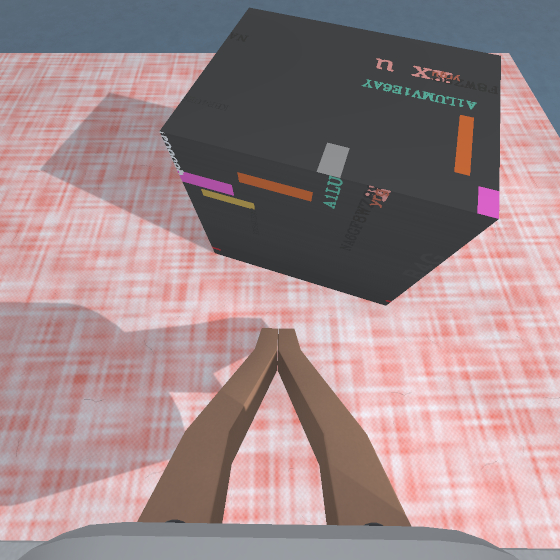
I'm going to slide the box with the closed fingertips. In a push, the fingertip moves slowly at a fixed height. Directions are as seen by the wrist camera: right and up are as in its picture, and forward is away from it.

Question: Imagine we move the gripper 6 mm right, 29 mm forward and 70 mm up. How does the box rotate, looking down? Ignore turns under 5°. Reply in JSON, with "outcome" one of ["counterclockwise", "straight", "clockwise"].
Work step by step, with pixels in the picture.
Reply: The push goes from (277, 338) to (288, 216).
In the picture, it goes mostly up.
The center of mass is at (326, 176). Projected to the push's height, it's at (317, 216).
The push's line passes left of the center of mass.
Pushing up, left of the center of mass, turns it clockwise.
Answer: {"outcome": "clockwise"}

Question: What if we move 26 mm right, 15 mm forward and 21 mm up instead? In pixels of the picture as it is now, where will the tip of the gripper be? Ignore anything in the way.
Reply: (323, 296)

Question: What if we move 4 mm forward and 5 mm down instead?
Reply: (278, 346)

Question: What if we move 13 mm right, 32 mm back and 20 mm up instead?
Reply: (311, 306)
